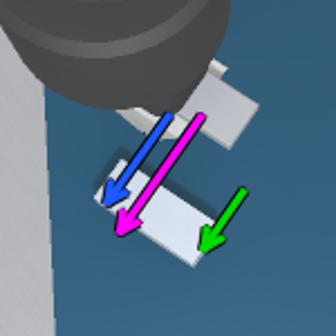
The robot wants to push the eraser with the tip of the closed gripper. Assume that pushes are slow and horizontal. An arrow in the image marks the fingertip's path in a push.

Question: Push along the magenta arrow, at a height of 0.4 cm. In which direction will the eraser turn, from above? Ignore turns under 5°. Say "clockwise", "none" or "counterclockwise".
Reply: counterclockwise

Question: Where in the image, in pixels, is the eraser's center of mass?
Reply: (157, 214)

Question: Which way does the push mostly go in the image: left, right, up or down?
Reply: down

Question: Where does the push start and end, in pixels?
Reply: From (201, 116) to (119, 231)
